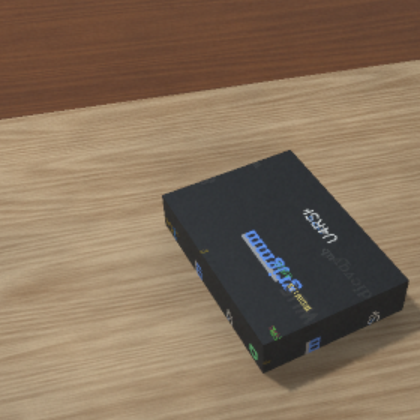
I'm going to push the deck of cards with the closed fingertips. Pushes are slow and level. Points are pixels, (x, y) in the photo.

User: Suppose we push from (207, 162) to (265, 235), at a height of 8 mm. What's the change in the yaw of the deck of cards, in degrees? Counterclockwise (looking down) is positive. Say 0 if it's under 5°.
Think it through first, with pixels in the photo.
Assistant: In the photo, it goes mostly down.
The center of mass is at (278, 250).
The push's line passes through the center of mass.
Pushing down, through the center of mass, slides it with almost no turn.
Answer: 0
